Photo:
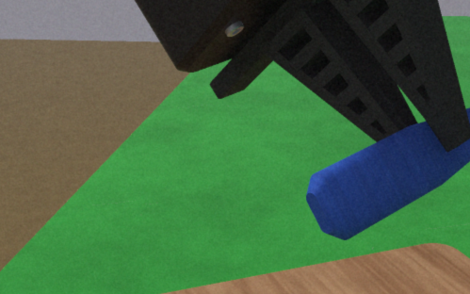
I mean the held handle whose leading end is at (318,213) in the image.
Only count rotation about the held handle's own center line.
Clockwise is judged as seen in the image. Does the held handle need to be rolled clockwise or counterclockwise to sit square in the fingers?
counterclockwise
